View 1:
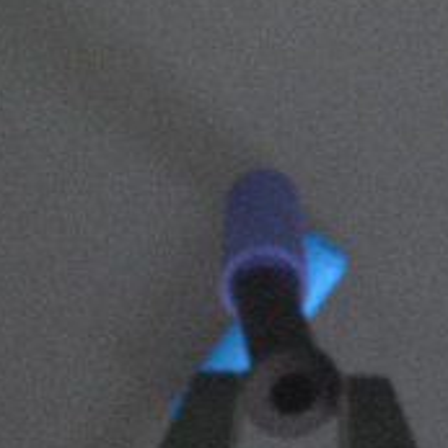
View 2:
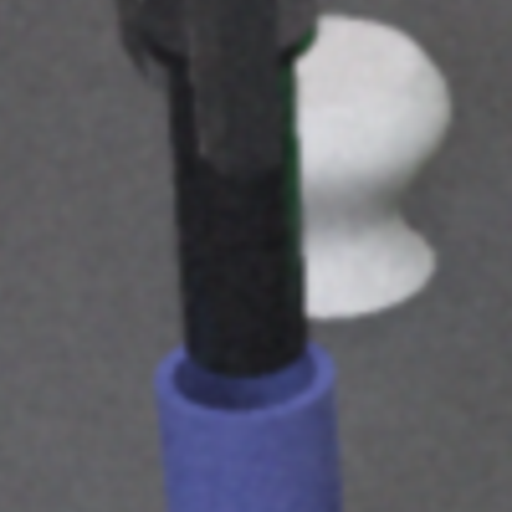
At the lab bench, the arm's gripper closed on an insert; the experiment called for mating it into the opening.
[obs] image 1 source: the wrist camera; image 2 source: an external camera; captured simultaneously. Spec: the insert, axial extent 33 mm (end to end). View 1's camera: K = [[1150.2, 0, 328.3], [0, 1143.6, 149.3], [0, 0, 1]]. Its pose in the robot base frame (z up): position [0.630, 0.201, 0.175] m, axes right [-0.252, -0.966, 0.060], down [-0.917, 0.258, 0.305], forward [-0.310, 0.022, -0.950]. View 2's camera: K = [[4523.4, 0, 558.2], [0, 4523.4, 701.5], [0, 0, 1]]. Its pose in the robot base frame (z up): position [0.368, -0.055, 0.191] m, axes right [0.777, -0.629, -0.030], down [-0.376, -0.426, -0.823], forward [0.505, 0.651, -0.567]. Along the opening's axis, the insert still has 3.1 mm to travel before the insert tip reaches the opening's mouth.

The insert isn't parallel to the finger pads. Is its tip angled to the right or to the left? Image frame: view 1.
left
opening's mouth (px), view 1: [264, 287]
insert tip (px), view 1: [265, 293]
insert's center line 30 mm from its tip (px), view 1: [290, 385]
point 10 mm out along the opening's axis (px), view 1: [265, 313]
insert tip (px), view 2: [246, 341]
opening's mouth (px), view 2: [244, 374]
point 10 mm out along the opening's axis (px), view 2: [236, 270]
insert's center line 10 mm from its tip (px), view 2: [241, 243]
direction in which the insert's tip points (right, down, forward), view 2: [0.00, 0.76, 0.65]
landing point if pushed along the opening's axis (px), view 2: [248, 373]
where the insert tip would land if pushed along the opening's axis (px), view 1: [265, 285]
